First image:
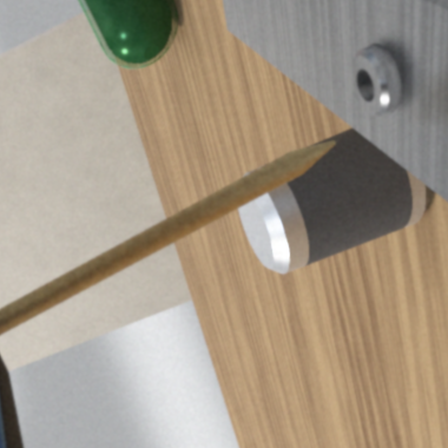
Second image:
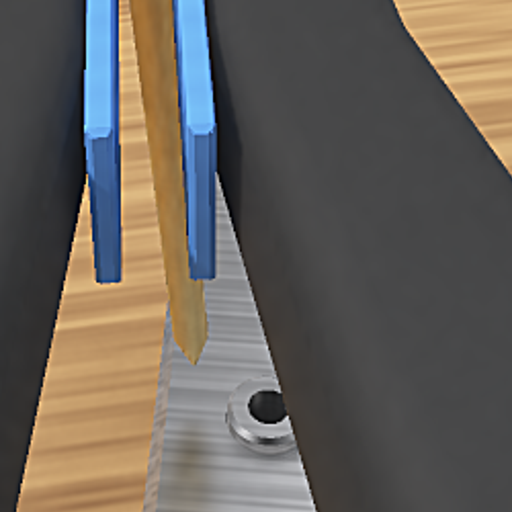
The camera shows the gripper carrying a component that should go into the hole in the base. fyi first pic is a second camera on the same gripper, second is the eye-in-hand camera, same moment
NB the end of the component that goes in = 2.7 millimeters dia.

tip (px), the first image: [334, 142]
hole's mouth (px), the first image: [365, 85]
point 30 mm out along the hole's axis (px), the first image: [66, 216]
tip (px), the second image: [194, 363]
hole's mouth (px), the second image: [268, 406]
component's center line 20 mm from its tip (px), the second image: [175, 203]
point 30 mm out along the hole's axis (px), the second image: [278, 117]
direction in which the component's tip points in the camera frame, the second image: [0.09, 0.74, 0.67]
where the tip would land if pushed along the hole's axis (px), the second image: [194, 381]
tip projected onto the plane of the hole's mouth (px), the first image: [357, 132]
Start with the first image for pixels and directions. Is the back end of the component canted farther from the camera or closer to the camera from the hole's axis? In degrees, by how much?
4° closer
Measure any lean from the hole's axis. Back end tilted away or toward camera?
toward
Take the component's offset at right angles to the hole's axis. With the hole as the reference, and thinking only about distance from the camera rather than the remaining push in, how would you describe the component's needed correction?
Closer to the camera
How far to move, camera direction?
4.8 mm toward the camera.
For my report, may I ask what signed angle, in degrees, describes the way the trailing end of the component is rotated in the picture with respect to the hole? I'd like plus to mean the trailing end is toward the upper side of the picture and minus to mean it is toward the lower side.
-6°
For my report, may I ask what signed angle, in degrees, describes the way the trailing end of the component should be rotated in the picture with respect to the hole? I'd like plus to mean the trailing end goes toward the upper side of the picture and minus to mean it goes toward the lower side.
+6°
